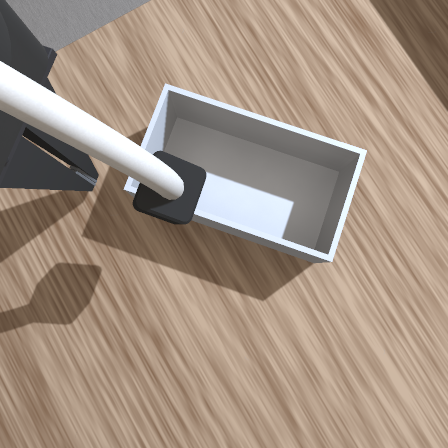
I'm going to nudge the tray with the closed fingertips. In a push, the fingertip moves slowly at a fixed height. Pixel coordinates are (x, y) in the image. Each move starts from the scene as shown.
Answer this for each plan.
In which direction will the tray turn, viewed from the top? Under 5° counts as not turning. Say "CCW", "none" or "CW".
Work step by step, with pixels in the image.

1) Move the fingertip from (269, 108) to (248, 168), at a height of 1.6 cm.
Center of mass: (243, 180)
The line of the push goes through the center of mass.
That leaves almost no lever to turn it.
Answer: none

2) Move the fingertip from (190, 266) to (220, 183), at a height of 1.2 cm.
Center of mass: (243, 180)
Looking along the push, its line passes 1.8 cm left of the center of mass.
Pushing on the left turns it clockwise.
Answer: CW

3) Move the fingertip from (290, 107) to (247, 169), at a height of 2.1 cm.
Center of mass: (243, 180)
Looking along the push, its line passes 0.2 cm right of the center of mass.
That leaves almost no lever to turn it.
Answer: none

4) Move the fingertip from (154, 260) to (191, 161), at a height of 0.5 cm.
Center of mass: (243, 180)
Looking along the push, its line passes 4.8 cm left of the center of mass.
Pushing on the left turns it clockwise.
Answer: CW

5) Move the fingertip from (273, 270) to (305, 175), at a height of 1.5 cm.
Center of mass: (243, 180)
Looking along the push, its line passes 4.6 cm right of the center of mass.
Pushing on the right turns it counterclockwise.
Answer: CCW
